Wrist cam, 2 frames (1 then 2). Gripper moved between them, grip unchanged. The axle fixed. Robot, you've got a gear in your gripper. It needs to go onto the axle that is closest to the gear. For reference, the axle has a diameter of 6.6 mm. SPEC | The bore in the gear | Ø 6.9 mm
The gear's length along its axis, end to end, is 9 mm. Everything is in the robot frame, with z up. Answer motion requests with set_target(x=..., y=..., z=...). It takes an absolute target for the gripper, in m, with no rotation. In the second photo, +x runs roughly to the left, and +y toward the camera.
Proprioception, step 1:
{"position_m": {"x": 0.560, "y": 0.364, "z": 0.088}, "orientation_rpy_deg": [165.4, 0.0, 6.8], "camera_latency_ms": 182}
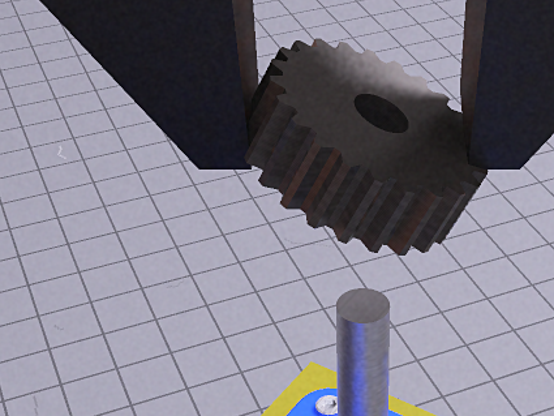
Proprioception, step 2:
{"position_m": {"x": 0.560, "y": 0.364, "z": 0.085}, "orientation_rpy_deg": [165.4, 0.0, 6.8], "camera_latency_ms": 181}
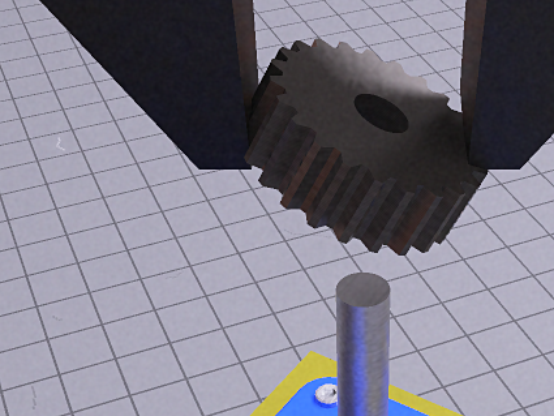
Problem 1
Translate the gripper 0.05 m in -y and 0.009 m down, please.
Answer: set_target(x=0.560, y=0.314, z=0.076)
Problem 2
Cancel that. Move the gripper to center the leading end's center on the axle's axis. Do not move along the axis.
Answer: set_target(x=0.558, y=0.367, z=0.085)
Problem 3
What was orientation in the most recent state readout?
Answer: [165.4, 0.0, 6.8]
